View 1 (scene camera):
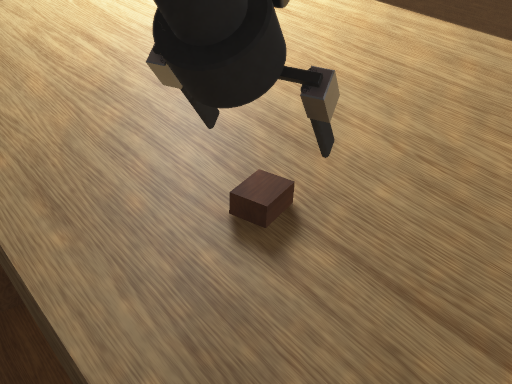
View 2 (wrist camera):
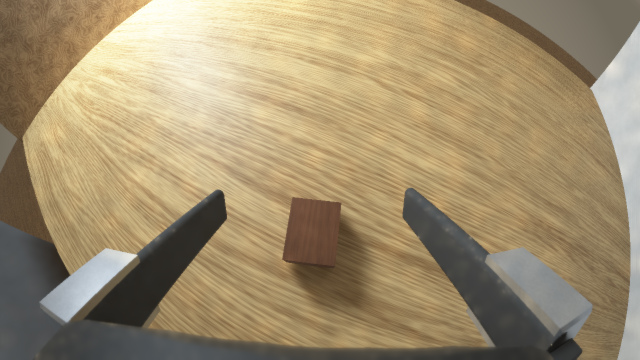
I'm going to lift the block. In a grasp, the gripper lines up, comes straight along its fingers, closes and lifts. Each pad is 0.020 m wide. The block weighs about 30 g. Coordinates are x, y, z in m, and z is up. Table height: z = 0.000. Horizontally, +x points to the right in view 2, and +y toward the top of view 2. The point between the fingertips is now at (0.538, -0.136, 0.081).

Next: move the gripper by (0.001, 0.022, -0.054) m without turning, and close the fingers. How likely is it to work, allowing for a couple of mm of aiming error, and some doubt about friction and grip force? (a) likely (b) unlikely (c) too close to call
c

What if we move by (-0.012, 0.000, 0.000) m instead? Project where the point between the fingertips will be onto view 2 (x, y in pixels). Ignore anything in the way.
(292, 206)

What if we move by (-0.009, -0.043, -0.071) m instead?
(304, 285)
